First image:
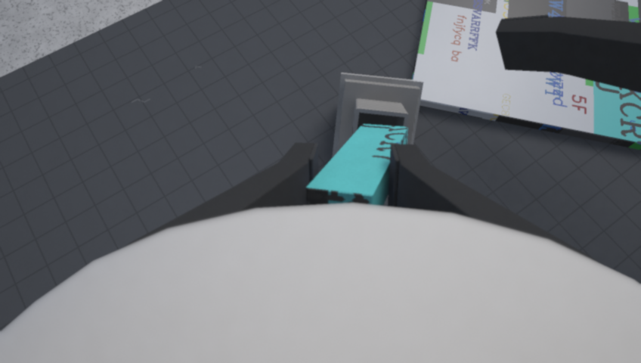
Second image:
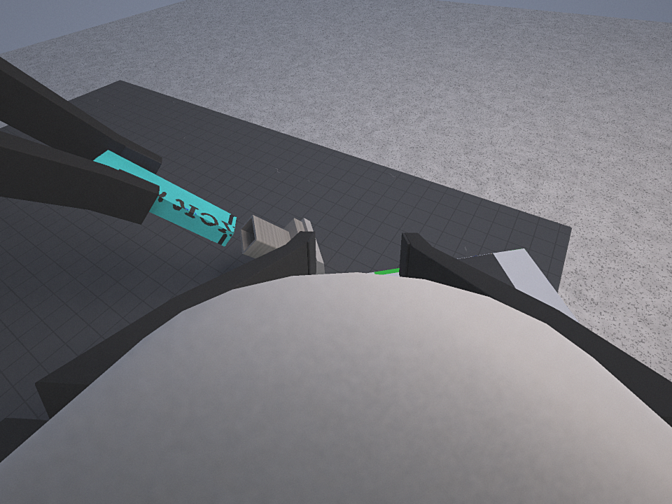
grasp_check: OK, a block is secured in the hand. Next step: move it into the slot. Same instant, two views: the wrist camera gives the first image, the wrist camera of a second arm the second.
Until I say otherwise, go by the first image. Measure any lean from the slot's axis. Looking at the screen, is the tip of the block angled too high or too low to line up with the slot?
Too high

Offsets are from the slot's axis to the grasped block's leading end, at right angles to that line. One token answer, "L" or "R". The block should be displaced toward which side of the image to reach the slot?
L

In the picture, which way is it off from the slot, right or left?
right

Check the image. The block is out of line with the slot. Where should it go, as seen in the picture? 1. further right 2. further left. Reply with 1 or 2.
2

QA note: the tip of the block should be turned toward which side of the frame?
Left

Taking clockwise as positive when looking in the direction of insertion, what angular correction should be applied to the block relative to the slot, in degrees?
6°

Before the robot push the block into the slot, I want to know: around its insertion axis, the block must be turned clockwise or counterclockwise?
Clockwise

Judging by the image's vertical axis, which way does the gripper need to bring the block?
Up

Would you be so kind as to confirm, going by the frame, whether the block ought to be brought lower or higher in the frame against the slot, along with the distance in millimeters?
Higher, 2.0 mm

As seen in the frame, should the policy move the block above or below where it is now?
Above
